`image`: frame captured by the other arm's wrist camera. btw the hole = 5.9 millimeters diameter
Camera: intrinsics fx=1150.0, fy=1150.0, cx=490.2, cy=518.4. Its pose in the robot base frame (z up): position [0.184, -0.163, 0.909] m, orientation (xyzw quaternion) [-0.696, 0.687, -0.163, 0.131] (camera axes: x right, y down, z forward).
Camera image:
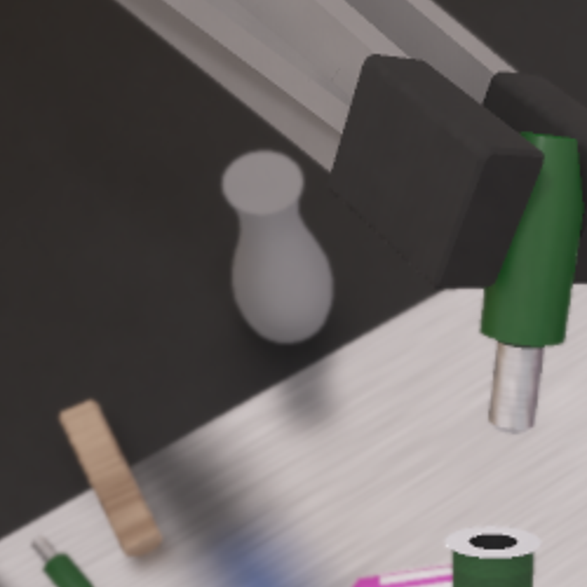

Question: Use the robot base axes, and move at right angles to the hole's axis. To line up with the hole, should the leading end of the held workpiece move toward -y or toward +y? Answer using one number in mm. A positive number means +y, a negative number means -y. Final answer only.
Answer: 2
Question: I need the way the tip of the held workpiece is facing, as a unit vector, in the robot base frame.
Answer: [-0.70, 0.08, -0.71]
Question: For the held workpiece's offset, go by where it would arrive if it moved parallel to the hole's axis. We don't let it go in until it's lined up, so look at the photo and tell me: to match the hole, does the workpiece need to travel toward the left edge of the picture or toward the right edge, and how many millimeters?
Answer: Toward the left edge, 2 mm
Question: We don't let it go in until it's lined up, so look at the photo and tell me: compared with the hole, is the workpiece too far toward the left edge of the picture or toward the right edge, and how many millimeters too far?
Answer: Toward the right edge, 2 mm
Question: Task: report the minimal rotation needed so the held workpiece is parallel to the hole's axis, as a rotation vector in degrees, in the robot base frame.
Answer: [-4, 3, 4]
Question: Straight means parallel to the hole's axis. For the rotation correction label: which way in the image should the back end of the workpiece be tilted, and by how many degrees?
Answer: Left, 6°
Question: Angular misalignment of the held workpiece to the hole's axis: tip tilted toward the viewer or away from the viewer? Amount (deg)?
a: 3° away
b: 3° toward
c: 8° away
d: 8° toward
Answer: a
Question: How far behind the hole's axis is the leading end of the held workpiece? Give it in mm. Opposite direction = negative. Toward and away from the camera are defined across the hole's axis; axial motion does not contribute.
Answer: 1
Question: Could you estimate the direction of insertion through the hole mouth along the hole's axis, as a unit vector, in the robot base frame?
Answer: [-0.74, -0.02, -0.67]
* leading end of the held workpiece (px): (510, 428)
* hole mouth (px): (493, 541)
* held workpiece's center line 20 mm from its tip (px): (532, 255)
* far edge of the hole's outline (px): (493, 534)
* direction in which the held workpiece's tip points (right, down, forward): [-0.11, 0.93, 0.35]
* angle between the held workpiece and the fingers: 70°
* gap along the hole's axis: 14 mm
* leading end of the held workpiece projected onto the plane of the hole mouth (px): (507, 540)
